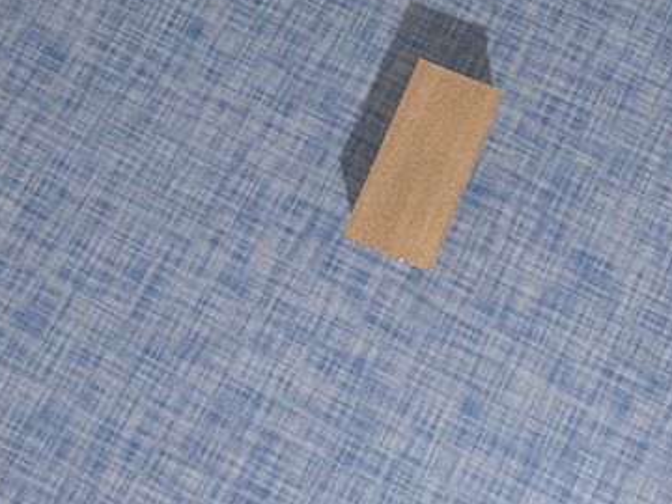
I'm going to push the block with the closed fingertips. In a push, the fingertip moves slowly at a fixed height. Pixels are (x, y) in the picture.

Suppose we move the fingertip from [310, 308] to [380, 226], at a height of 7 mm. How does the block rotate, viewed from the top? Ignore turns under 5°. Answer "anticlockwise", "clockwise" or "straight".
straight
